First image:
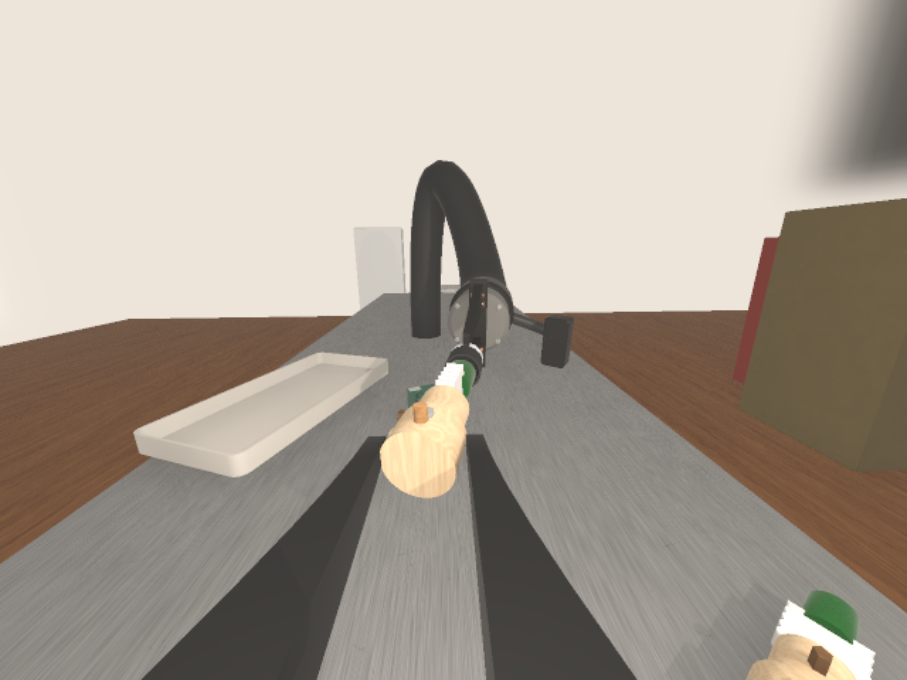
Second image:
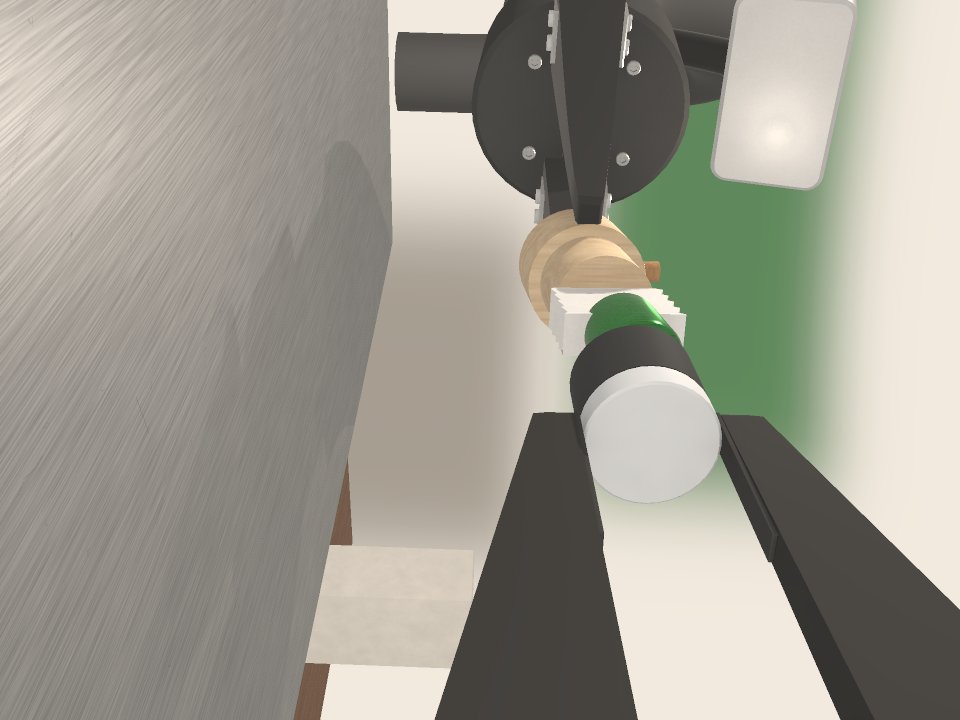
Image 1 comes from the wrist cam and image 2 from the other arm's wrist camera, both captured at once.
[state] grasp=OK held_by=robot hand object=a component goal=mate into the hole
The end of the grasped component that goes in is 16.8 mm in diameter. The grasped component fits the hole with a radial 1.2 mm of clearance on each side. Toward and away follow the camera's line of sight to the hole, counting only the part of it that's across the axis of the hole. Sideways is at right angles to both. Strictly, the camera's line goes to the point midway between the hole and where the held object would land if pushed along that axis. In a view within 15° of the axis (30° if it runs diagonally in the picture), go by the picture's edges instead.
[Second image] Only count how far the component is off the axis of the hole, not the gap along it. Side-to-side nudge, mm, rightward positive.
-3.3 mm
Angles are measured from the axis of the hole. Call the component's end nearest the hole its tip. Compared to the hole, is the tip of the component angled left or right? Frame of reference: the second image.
Right.
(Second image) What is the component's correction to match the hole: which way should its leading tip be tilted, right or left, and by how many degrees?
Left, 6 degrees
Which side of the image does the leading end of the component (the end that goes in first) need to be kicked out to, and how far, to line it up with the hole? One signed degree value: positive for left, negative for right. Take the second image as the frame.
6°
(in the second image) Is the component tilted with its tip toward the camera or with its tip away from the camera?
It's tilted 3° with its tip toward the camera.
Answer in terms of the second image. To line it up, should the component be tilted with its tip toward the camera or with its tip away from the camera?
Tilt it 3° with its tip away from the camera.
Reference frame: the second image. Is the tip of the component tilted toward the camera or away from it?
toward
